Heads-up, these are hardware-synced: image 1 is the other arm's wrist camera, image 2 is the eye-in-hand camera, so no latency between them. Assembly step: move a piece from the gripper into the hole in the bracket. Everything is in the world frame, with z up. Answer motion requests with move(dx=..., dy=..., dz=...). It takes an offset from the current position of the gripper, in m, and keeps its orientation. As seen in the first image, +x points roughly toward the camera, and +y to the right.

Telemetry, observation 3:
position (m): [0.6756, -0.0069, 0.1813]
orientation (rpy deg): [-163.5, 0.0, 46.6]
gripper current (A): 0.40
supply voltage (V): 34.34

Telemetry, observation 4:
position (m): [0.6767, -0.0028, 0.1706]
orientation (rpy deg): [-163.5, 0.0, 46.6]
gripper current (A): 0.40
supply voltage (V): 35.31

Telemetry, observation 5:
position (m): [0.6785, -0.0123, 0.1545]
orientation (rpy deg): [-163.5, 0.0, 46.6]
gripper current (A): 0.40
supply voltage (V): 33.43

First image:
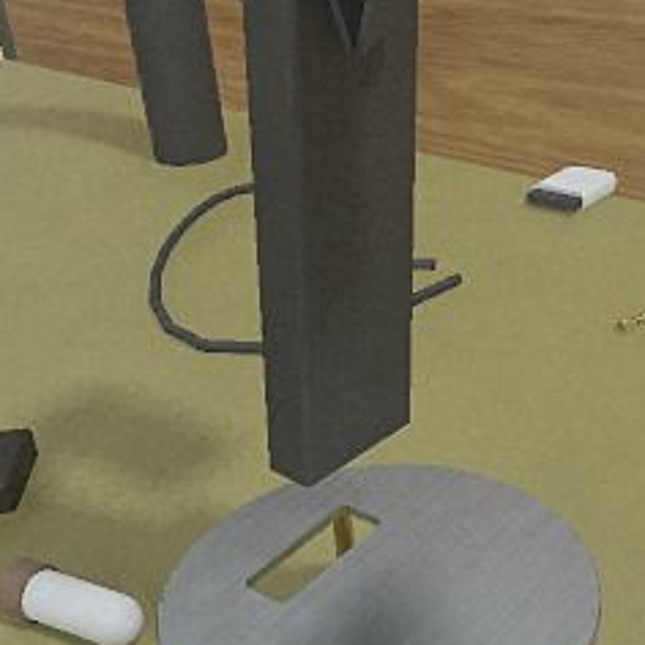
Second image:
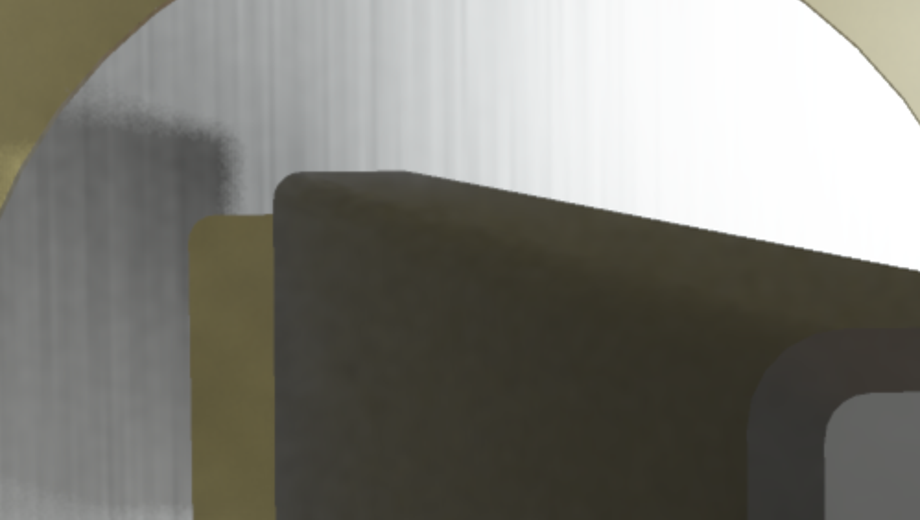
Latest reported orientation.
[-163.5, 0.0, 46.6]
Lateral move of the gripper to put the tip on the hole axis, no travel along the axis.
move(dx=0.0009, dy=-0.0088, dz=0.0000)
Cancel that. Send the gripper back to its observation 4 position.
move(dx=-0.0018, dy=0.0095, dz=0.0161)
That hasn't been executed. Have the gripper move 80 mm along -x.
move(dx=-0.0800, dy=0.0000, dz=0.0000)
